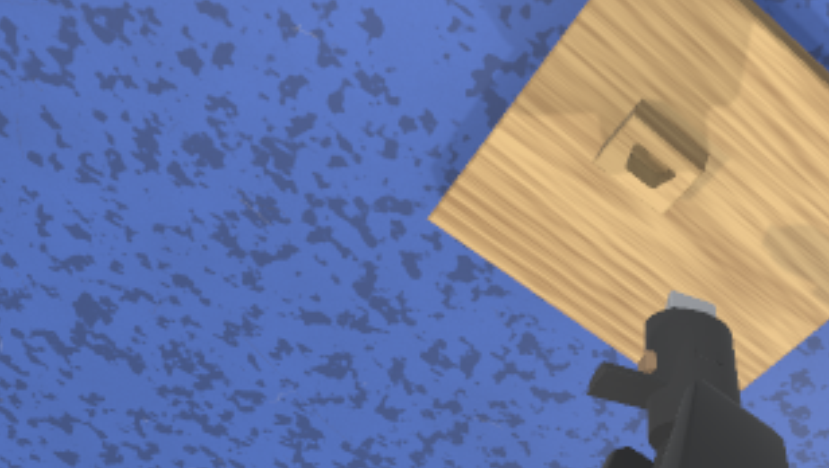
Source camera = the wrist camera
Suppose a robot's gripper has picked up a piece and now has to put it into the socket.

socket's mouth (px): (647, 168)
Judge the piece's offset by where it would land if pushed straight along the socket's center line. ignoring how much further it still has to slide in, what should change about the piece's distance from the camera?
make it closer
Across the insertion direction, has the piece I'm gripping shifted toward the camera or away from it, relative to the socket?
It has shifted away from the camera.
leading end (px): (686, 306)
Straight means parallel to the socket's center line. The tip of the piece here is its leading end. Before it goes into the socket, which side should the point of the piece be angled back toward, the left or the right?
It should be angled back toward the right.
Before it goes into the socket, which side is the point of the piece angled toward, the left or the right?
It's angled toward the left.
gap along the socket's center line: 18.3 mm
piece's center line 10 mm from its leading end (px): (690, 351)
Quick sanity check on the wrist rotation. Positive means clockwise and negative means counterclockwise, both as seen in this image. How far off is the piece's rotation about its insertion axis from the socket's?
-11°
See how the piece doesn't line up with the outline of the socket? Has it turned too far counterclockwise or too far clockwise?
counterclockwise
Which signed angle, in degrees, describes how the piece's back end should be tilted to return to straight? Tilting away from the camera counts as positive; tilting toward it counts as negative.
-6°
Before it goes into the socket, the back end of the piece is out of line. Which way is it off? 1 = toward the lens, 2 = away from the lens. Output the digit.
2
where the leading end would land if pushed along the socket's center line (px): (701, 249)
